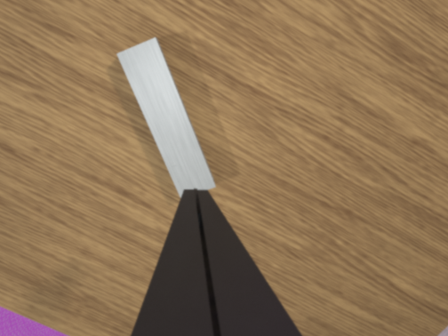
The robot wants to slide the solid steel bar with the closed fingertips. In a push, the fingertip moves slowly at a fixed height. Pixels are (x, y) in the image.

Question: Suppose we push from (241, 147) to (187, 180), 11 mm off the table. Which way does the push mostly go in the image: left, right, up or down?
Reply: left

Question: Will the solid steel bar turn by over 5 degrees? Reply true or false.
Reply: true
